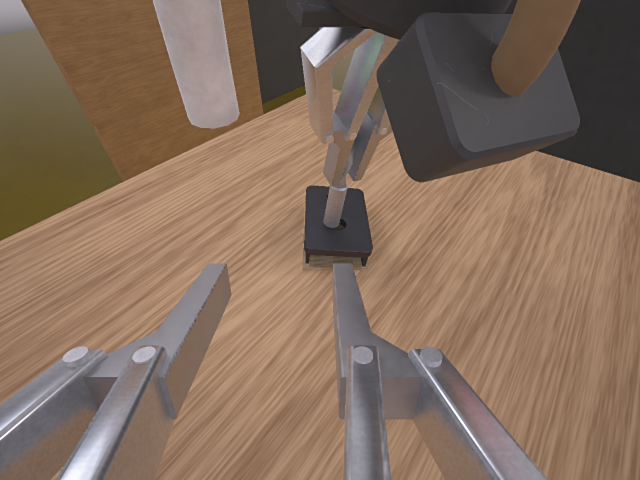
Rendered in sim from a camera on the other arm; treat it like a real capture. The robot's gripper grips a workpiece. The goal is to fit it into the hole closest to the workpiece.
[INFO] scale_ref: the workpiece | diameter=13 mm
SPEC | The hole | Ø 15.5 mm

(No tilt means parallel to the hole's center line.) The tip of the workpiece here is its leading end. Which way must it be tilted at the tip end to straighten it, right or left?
right
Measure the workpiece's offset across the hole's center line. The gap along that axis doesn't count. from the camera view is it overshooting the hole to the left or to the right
to the left
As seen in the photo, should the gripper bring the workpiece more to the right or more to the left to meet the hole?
It should bring it more to the right.
